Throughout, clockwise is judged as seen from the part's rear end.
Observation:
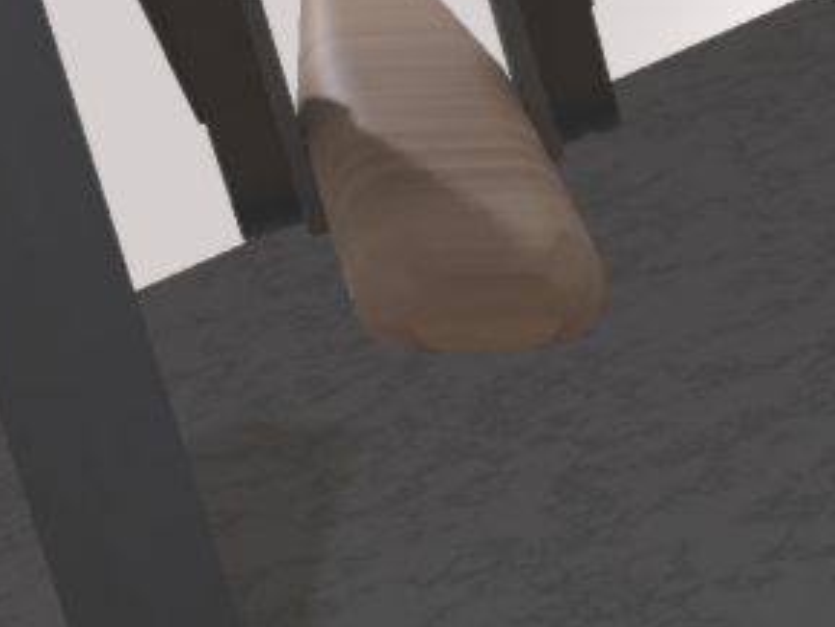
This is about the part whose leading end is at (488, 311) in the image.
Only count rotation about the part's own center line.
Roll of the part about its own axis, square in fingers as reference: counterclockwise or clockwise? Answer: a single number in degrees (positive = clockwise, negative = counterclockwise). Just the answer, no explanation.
-15.8
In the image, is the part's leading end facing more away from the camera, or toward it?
Toward
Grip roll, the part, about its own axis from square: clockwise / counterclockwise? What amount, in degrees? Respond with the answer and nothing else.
15.8° counterclockwise
